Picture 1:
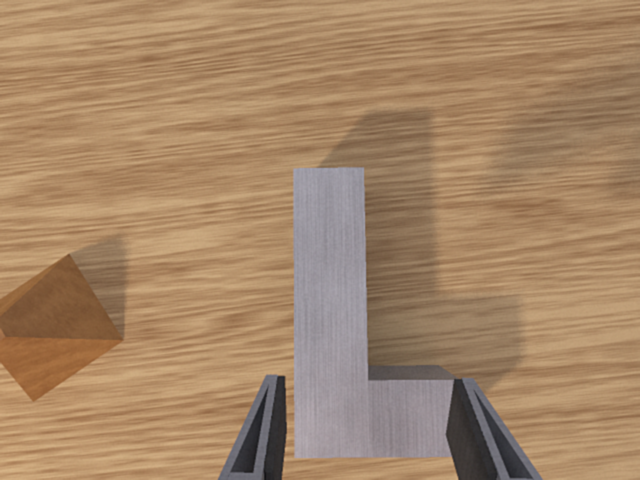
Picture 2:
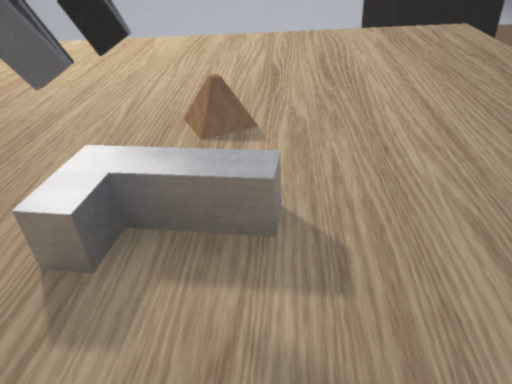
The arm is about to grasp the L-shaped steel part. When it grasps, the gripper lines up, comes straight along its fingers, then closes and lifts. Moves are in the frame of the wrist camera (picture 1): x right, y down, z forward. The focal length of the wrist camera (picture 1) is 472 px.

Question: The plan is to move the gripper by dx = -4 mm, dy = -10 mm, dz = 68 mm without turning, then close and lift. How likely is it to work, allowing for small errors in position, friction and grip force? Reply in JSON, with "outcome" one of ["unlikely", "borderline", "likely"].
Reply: {"outcome": "borderline"}

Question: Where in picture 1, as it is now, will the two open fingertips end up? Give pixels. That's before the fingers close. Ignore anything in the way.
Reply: (289, 315) and (390, 317)

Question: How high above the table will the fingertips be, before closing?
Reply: 12 mm

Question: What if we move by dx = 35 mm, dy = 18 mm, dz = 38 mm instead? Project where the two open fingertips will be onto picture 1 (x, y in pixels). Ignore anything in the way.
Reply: (407, 419) and (528, 421)

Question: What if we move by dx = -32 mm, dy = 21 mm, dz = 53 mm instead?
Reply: (205, 411) and (314, 413)

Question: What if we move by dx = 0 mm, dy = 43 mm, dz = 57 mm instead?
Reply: (297, 469) and (405, 471)

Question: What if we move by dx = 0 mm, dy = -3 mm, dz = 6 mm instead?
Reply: (288, 380) and (442, 383)

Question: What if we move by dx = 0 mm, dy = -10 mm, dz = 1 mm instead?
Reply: (286, 360) and (448, 363)

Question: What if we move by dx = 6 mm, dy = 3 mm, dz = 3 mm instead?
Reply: (312, 409) and (470, 412)

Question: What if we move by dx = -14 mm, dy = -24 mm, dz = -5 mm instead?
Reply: (221, 302) and (391, 305)

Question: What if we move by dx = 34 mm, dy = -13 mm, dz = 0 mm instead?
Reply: (430, 347) and (593, 350)
